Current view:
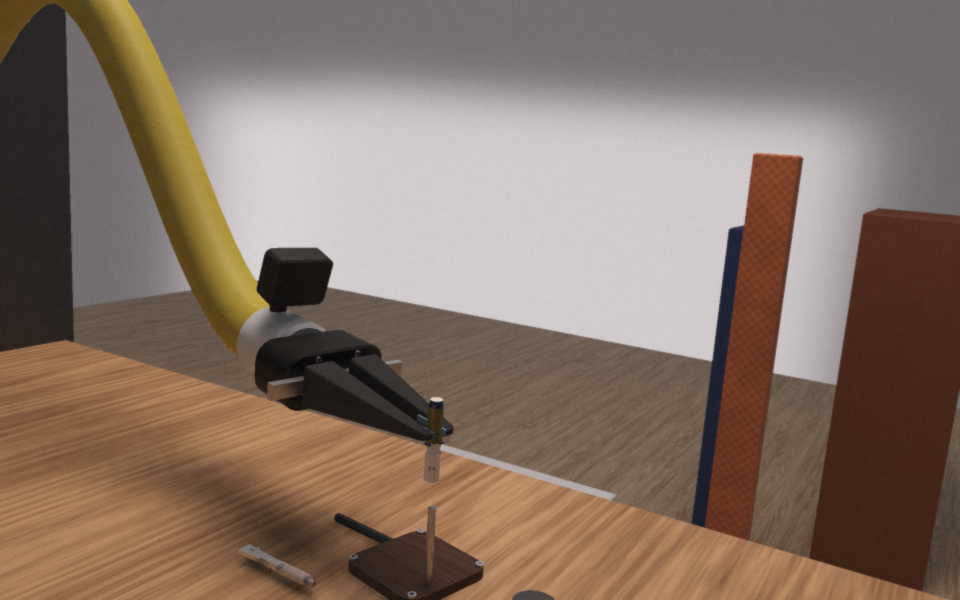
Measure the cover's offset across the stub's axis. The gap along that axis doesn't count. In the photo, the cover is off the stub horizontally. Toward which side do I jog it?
The right side
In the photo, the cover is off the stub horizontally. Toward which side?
The left side
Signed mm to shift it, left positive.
-2 mm
